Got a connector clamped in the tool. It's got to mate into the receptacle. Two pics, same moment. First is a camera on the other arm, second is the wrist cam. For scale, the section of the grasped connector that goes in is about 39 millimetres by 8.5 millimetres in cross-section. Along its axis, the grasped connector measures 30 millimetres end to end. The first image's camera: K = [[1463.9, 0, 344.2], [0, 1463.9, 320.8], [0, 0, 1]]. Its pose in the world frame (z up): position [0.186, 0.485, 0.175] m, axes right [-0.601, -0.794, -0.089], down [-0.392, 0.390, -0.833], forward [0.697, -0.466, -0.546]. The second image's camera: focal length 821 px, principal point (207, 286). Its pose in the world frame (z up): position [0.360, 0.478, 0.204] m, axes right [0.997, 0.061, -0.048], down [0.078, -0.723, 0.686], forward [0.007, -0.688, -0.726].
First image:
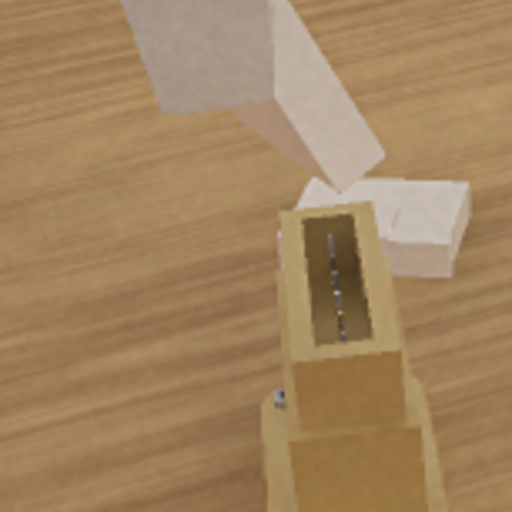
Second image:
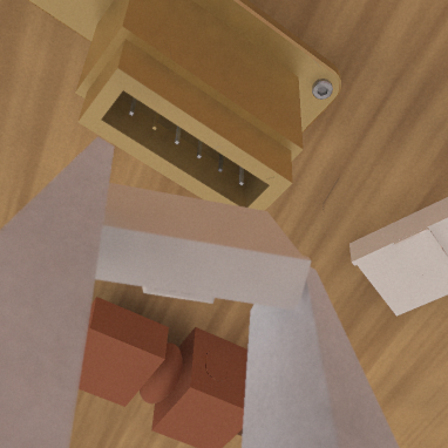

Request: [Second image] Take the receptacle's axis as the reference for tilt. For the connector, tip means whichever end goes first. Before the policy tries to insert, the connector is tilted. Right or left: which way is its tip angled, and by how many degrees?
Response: Left, 8 degrees
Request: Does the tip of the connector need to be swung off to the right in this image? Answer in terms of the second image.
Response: Yes.
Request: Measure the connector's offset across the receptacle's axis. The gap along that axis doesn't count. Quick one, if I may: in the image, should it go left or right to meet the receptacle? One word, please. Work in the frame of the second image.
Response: right
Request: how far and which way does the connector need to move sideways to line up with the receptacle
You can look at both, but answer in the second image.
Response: 2.7 mm right
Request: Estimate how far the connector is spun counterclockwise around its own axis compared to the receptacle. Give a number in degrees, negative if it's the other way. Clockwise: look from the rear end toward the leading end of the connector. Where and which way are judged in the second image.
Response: +22
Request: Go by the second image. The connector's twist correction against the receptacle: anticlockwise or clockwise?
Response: The twist correction is clockwise.
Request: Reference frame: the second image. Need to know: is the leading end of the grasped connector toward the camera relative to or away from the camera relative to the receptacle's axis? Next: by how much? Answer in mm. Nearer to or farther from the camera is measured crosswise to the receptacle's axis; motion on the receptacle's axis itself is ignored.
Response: Toward, 3.6 mm
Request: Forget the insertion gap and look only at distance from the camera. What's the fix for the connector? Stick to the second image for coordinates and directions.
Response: Move it away from the camera.
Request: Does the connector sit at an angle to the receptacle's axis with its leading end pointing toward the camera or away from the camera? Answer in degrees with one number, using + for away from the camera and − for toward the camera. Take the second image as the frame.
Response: +23
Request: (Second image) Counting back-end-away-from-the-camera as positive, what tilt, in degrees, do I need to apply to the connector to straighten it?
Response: 23 degrees
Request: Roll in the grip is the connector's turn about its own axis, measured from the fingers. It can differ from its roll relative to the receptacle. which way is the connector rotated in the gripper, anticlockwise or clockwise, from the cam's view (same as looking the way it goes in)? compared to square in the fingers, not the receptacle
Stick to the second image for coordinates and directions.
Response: anticlockwise
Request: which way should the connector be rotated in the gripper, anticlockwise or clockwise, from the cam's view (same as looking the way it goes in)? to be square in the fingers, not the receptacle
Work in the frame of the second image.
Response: clockwise
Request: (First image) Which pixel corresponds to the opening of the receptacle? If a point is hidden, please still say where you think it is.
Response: (335, 274)
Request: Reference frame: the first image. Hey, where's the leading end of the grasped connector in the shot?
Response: (308, 137)
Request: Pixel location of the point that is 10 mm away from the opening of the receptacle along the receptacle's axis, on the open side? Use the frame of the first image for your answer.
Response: (329, 220)
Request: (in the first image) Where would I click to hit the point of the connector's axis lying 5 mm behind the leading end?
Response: (291, 112)
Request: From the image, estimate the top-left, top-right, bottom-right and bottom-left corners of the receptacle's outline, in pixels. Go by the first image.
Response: (301, 218), (353, 212), (374, 339), (314, 346)
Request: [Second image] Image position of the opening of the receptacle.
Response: (187, 153)
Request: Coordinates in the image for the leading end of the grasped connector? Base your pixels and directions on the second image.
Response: (166, 214)
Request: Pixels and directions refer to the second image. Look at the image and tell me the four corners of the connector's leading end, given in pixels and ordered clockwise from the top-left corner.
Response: (69, 175), (267, 210), (256, 250), (62, 218)
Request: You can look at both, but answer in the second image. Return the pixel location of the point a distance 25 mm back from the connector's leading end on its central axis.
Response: (182, 256)
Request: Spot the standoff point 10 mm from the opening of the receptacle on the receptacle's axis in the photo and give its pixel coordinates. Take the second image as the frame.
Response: (184, 180)
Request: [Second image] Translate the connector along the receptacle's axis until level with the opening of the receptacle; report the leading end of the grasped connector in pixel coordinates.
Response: (177, 137)
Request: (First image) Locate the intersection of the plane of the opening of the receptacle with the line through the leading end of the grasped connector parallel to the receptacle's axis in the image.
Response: (325, 289)
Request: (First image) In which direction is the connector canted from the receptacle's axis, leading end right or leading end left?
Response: Right
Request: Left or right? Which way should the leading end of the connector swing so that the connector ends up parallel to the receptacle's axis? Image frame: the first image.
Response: Left
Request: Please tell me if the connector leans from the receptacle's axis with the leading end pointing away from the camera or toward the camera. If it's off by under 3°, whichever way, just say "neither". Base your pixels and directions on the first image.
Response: Away
